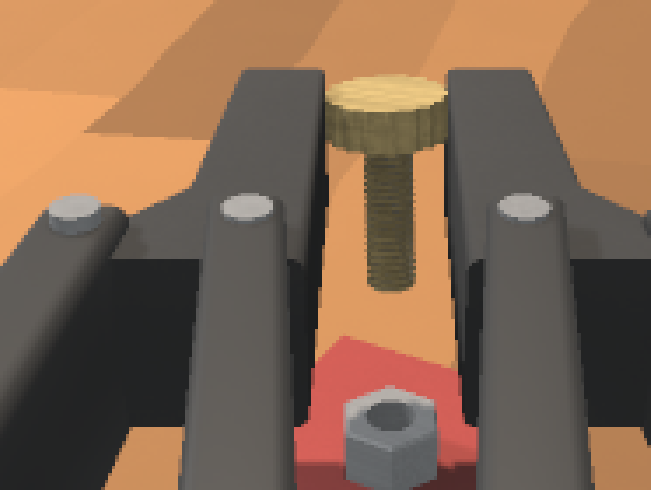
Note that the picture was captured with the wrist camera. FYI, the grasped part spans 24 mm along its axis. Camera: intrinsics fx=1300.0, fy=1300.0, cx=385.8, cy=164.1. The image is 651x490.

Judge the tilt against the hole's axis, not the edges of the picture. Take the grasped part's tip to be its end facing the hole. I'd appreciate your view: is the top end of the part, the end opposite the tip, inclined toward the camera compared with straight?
No
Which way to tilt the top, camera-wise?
Toward the camera.
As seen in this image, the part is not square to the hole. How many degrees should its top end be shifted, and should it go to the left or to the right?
2 degrees, to the right
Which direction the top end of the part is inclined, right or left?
It is inclined to the left.
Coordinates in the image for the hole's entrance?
(391, 415)
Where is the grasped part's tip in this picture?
(392, 282)
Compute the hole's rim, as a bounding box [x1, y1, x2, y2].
[366, 400, 416, 430]
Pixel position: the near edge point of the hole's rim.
(391, 431)
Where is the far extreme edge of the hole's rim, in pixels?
(391, 400)
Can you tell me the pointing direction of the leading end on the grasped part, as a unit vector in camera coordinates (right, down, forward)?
[0.03, 0.94, 0.35]
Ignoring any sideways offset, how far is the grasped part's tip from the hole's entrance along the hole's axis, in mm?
19 mm
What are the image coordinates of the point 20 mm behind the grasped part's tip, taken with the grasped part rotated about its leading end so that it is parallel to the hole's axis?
(392, 132)
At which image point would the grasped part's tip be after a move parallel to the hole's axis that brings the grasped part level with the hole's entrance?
(391, 412)
